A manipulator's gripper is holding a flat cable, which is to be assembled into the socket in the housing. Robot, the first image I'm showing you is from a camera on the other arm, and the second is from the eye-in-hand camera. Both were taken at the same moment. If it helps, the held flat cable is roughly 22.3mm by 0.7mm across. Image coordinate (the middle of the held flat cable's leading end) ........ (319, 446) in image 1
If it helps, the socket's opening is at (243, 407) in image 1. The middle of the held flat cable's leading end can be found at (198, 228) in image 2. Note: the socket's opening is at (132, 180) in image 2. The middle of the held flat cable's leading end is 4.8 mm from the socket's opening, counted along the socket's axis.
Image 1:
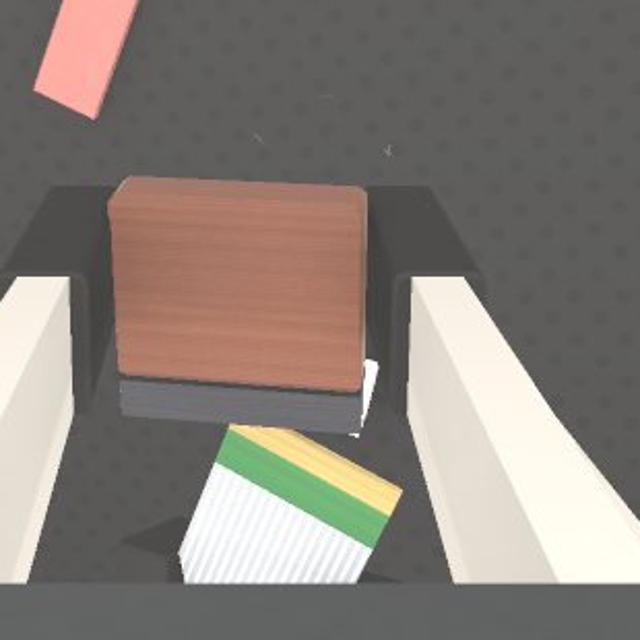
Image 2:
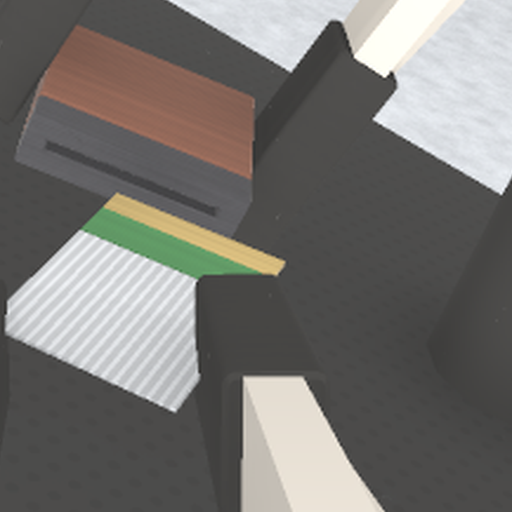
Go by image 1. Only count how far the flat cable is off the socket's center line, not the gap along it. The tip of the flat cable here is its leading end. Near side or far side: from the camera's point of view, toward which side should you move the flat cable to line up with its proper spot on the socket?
Far side

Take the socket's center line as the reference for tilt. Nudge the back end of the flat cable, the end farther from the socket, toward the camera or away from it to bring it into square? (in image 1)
Toward the camera

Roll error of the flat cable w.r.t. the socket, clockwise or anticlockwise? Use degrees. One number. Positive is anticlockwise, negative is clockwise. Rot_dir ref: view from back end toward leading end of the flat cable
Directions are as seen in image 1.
12.3

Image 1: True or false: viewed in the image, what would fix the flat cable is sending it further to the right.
False

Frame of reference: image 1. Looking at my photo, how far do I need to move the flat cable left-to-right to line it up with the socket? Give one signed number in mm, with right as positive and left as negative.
-9 mm

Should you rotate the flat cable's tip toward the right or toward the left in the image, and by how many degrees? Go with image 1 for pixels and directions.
Toward the left, 18.5°

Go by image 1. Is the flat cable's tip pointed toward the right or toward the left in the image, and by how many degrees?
Toward the right, 18.5°

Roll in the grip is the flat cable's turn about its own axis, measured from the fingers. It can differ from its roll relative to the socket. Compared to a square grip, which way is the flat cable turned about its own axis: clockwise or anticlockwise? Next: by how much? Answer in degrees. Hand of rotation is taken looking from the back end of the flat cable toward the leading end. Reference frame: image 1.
Clockwise, 11.2 degrees

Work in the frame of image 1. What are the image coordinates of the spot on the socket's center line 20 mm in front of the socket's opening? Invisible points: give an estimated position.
(247, 541)

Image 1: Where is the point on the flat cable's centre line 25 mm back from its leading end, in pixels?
(257, 581)

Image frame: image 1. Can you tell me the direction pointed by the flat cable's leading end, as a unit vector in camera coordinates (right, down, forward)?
[0.29, -0.84, -0.47]

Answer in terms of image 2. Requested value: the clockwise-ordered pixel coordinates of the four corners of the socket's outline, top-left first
(48, 141), (219, 210), (215, 218), (44, 149)

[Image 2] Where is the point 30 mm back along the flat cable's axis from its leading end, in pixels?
(86, 356)

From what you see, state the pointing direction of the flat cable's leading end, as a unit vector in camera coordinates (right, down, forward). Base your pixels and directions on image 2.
[0.47, -0.46, 0.75]

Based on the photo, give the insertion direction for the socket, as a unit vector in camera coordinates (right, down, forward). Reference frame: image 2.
[0.14, -0.55, 0.82]

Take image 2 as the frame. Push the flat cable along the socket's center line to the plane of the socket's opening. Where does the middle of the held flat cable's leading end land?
(200, 208)

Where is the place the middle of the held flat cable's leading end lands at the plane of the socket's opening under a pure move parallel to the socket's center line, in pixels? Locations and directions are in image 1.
(319, 413)

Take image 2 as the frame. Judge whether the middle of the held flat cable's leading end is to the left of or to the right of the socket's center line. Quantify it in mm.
Right, 9 mm
